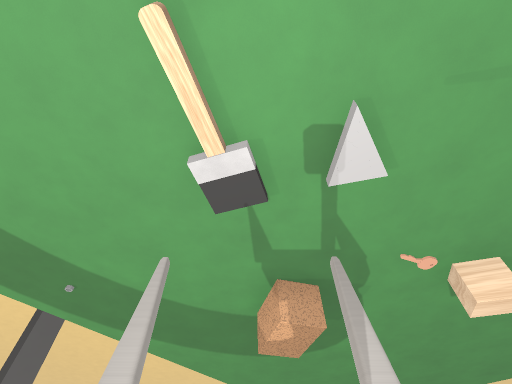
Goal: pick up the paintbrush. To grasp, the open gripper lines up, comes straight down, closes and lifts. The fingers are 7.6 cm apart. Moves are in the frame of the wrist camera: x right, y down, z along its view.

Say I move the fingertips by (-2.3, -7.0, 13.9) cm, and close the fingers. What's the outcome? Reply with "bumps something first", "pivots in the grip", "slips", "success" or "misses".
success

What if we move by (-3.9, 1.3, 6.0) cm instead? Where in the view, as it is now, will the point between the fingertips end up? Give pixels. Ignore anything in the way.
(193, 258)

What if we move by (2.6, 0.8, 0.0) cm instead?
(304, 276)

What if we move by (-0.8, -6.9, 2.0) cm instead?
(237, 123)

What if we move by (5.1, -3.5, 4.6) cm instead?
(332, 187)
